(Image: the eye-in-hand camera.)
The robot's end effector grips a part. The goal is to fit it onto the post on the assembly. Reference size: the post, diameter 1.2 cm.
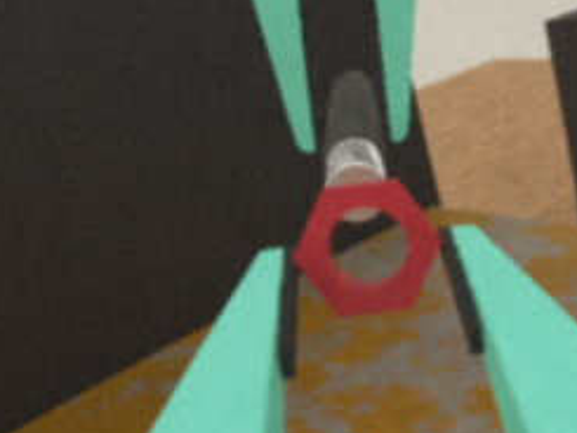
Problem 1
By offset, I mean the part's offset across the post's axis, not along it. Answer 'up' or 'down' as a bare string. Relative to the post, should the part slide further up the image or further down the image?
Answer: up
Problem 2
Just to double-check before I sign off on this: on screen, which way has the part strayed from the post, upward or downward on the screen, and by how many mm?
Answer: Downward, 1 mm
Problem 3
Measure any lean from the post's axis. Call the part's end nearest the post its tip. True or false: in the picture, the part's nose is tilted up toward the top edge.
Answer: False
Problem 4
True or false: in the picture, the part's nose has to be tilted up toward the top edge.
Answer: True
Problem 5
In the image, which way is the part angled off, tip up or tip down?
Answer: Tip down
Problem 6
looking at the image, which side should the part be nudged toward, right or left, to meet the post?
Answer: left
